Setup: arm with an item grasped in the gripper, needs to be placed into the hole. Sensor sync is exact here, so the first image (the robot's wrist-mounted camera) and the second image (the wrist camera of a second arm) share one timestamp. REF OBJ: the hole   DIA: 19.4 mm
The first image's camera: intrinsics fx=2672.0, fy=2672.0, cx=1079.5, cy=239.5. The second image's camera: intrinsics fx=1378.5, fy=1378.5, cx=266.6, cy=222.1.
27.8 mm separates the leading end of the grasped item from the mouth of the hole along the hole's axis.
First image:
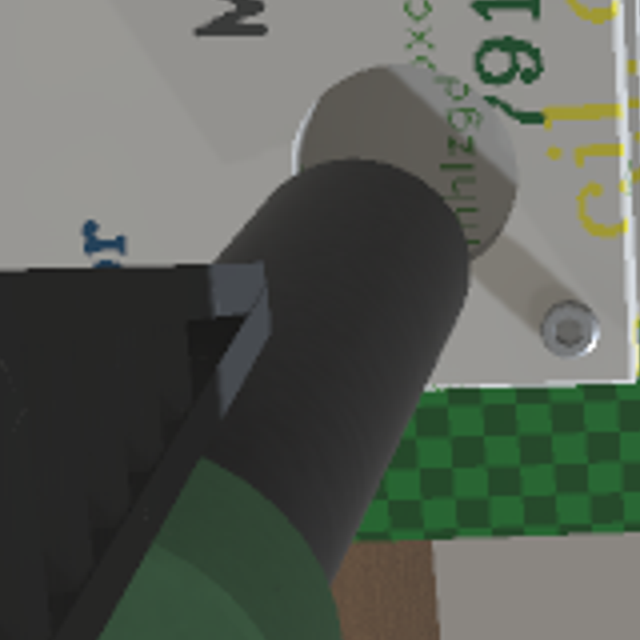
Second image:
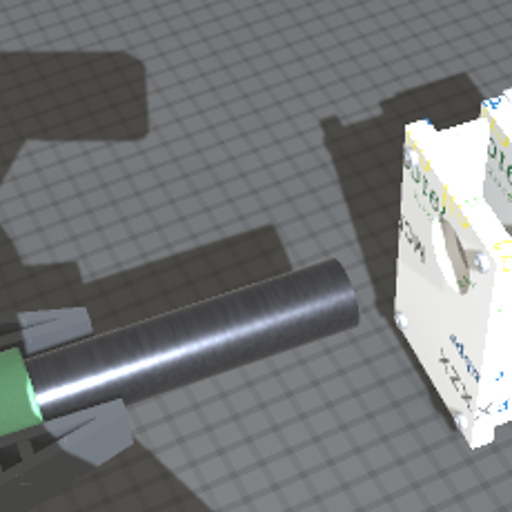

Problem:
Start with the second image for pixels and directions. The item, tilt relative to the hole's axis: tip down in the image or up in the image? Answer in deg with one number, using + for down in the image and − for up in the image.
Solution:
0
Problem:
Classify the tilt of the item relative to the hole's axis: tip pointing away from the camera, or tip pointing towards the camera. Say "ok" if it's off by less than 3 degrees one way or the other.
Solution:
ok
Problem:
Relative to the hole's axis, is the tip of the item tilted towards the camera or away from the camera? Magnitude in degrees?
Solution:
0 degrees
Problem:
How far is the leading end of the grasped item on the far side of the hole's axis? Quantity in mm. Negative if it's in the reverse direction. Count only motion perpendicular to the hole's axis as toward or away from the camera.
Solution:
-1.0
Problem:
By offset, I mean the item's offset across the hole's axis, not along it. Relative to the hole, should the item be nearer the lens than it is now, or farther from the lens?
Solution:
Farther
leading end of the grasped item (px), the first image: [358, 266]
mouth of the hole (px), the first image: [404, 173]
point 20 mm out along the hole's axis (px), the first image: [366, 230]
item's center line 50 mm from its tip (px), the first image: [216, 486]
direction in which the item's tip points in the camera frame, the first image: [-0.09, -0.25, 0.96]
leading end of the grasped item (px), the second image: [344, 292]
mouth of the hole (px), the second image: [450, 255]
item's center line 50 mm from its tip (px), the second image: [138, 362]
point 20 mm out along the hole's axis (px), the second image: [373, 281]
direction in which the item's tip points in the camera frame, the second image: [0.93, -0.30, 0.23]
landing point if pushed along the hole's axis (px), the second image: [452, 256]
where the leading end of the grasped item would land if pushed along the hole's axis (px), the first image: [412, 182]
